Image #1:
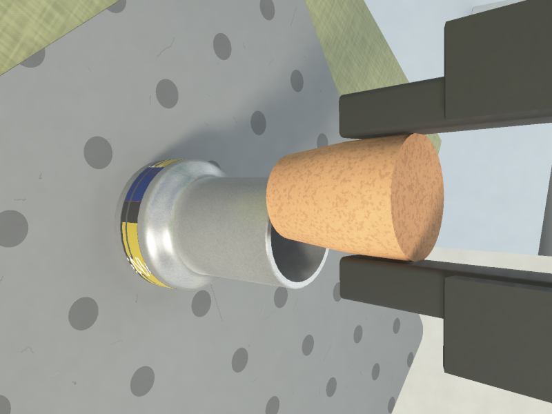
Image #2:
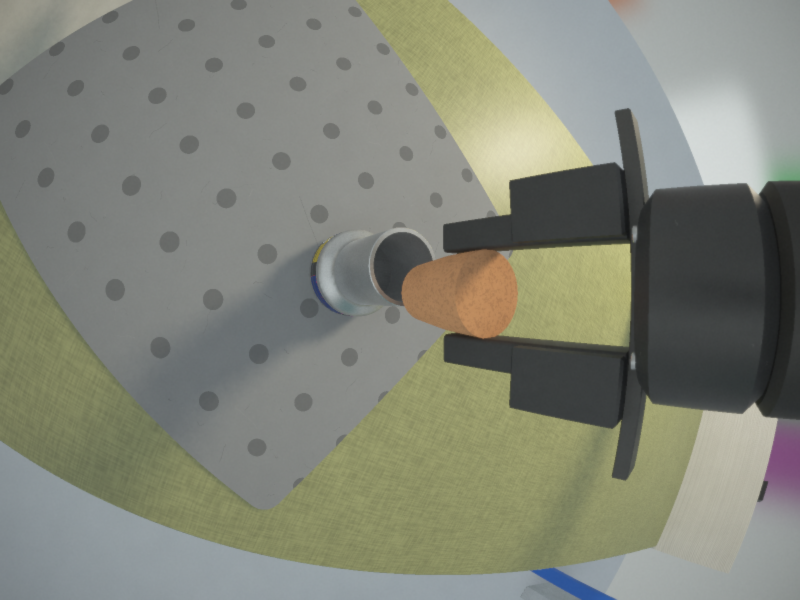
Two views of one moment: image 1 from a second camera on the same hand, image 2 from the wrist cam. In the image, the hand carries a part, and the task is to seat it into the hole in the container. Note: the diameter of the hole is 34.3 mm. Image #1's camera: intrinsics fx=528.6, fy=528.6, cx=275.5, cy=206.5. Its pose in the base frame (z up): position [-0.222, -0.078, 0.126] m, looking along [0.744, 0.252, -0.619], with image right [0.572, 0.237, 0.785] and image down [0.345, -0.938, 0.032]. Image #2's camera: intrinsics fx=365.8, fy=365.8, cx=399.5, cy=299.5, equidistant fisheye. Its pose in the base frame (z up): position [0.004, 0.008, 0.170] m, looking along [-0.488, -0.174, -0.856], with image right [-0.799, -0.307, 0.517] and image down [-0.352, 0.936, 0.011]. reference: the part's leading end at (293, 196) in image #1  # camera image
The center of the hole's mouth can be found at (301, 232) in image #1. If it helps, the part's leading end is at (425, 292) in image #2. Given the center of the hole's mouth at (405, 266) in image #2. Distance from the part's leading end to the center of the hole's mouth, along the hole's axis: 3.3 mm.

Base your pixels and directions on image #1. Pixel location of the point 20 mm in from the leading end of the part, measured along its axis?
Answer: (346, 197)
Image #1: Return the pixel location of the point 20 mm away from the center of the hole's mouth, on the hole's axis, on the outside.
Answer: (352, 236)
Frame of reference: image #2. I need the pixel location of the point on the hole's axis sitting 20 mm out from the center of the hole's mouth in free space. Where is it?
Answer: (429, 263)
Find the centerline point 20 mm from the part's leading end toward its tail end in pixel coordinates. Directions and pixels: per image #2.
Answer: (451, 293)
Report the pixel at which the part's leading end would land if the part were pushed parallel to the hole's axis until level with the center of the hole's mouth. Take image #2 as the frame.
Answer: (421, 292)
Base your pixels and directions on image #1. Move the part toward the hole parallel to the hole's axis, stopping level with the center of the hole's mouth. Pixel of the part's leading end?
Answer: (285, 196)
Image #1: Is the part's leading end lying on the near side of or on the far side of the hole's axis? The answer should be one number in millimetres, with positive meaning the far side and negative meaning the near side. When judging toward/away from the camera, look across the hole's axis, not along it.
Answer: -11
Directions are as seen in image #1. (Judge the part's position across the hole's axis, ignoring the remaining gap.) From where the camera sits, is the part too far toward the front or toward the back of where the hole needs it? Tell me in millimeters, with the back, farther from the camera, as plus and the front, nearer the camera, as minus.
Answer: -11 mm
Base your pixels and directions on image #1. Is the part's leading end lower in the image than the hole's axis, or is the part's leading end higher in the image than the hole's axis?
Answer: higher
